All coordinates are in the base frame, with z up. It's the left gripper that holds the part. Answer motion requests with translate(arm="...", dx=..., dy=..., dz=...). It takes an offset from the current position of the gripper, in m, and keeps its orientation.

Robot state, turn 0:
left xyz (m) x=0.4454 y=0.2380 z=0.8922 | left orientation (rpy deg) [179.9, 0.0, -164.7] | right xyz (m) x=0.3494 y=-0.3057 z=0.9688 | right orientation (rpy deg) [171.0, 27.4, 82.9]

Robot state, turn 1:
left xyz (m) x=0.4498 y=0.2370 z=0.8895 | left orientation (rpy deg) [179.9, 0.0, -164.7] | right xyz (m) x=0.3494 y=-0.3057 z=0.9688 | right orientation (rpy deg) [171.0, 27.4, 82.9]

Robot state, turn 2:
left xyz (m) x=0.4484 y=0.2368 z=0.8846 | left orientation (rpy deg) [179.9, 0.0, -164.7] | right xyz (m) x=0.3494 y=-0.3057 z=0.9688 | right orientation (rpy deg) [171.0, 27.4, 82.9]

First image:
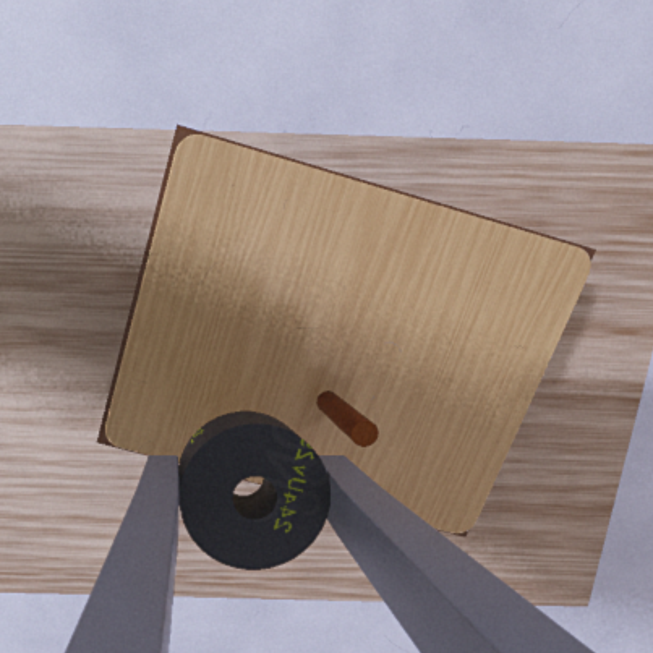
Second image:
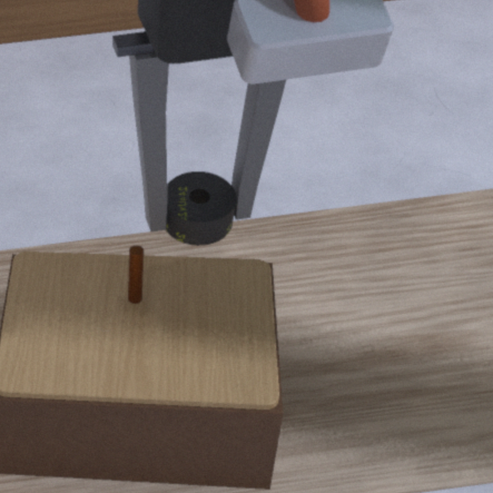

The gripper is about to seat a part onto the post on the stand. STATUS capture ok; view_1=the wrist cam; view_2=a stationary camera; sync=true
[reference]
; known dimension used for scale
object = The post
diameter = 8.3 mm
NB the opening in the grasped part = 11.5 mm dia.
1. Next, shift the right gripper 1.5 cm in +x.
translate(arm="right", dx=0.0150, dy=0.0000, dz=0.0000)
